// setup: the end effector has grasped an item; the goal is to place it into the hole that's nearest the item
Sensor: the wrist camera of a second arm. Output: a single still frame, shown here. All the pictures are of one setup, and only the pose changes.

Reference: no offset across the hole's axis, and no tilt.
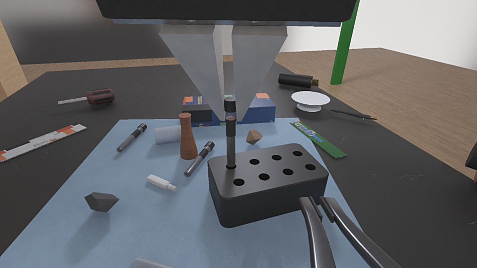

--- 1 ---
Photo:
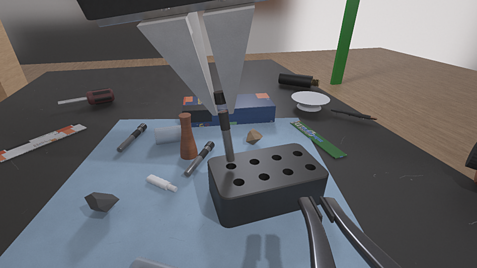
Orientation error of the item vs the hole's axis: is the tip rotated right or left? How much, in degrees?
Right, 8°
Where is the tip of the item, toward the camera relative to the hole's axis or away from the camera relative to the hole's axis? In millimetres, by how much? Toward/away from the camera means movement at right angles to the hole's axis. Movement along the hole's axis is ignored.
Toward, 1.4 mm
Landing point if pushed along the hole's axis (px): (231, 167)
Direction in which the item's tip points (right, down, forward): [0.13, 0.92, 0.37]

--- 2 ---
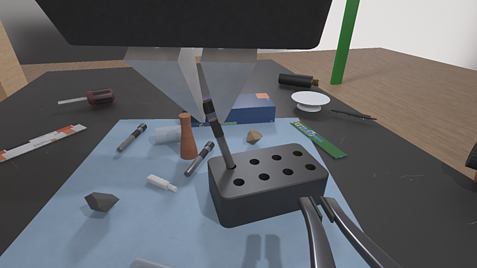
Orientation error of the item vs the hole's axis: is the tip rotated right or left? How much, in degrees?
Right, 18°
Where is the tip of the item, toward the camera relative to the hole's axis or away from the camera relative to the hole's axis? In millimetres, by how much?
Toward, 1.7 mm
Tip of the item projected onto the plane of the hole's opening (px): (230, 167)
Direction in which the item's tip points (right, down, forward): [0.30, 0.88, 0.37]

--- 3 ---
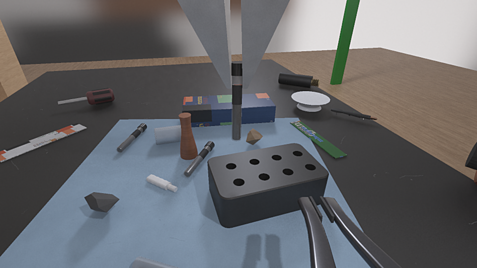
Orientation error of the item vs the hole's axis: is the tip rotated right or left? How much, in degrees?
Left, 1°
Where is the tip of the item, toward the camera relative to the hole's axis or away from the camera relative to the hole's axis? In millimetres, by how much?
Away, 0.8 mm
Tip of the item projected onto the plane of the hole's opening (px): (236, 165)
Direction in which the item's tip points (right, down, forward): [-0.02, 0.95, 0.31]

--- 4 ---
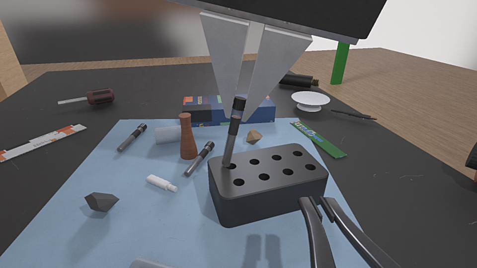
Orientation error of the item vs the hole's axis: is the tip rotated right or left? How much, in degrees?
Left, 12°
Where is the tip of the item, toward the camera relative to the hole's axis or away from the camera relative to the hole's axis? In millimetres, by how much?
Away, 0.7 mm
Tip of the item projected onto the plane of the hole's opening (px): (225, 165)
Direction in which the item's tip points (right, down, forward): [-0.21, 0.91, 0.35]

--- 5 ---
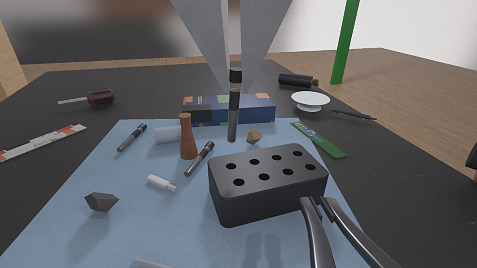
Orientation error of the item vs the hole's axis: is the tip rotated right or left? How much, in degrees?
Left, 4°
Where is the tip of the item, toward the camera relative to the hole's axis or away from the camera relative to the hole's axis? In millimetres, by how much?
Away, 2.9 mm
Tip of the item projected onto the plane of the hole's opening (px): (231, 164)
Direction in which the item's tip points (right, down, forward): [-0.08, 0.86, 0.50]

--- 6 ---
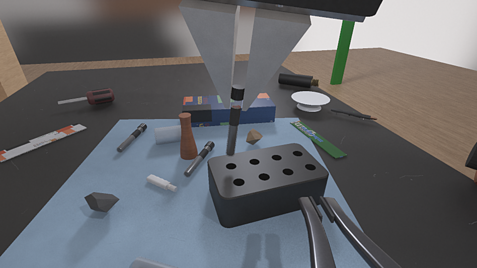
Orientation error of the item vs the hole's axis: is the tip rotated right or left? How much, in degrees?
Left, 6°
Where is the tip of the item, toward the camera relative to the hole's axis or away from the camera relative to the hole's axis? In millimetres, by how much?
Away, 1.4 mm
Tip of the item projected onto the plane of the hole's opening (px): (230, 165)
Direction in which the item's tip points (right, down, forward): [-0.12, 0.86, 0.50]

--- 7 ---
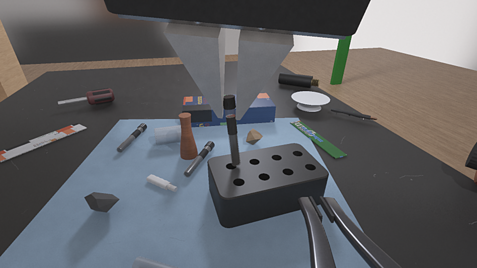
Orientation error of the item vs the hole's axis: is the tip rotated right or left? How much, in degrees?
Right, 6°
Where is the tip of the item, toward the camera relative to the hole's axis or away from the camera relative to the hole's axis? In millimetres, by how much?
Toward, 0.7 mm
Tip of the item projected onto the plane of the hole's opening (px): (236, 166)
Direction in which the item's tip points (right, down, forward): [0.09, 0.90, 0.42]
